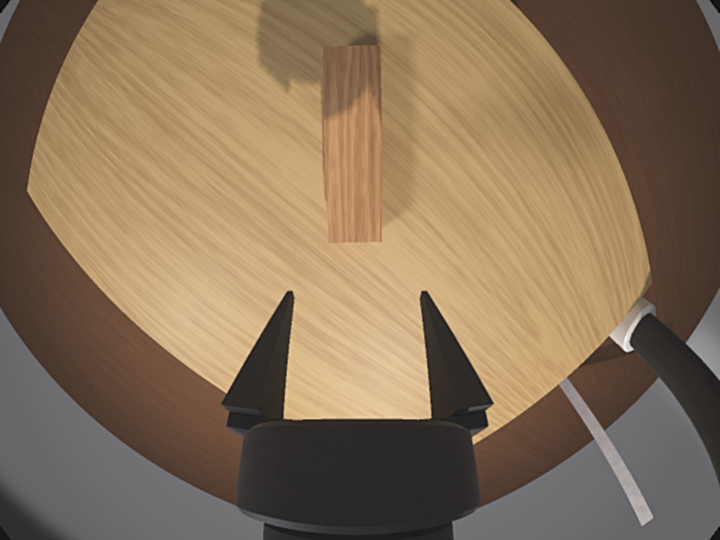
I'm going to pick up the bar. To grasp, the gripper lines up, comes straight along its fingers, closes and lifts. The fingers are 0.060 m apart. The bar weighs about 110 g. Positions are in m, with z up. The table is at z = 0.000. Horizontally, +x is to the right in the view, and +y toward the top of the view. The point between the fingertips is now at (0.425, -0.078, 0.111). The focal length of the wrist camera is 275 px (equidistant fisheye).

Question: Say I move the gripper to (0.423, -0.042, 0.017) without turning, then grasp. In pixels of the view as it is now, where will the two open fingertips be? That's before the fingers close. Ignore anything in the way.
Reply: (314, 192) and (394, 192)

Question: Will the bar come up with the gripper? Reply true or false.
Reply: true
